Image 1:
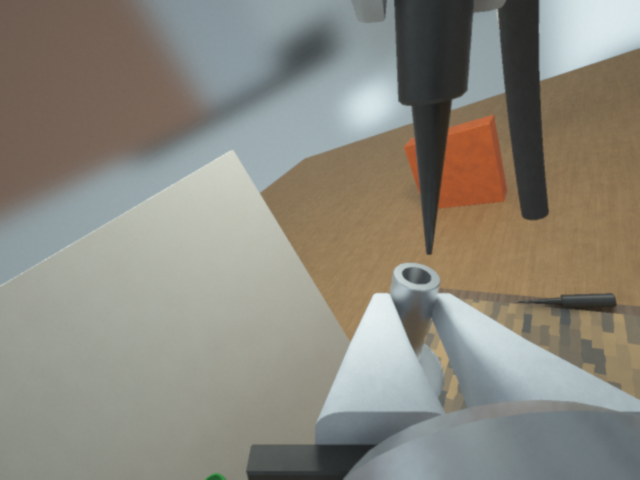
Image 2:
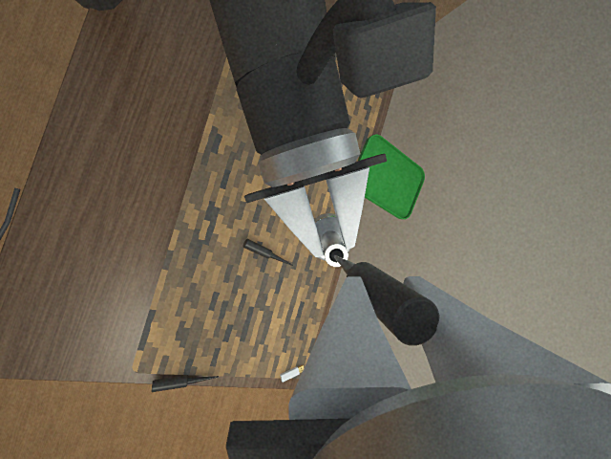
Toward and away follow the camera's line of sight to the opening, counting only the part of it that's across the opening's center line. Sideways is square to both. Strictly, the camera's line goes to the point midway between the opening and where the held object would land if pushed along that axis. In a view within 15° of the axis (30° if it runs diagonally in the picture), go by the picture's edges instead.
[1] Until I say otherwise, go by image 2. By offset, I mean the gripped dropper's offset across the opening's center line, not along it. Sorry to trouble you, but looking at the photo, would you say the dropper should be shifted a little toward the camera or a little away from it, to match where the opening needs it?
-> away
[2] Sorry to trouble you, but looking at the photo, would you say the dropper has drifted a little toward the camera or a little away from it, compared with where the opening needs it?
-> toward
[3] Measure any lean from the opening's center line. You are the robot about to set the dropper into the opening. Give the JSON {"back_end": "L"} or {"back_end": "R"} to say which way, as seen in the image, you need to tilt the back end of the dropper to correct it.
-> {"back_end": "L"}
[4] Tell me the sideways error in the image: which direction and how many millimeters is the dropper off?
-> Left, 1.1 mm
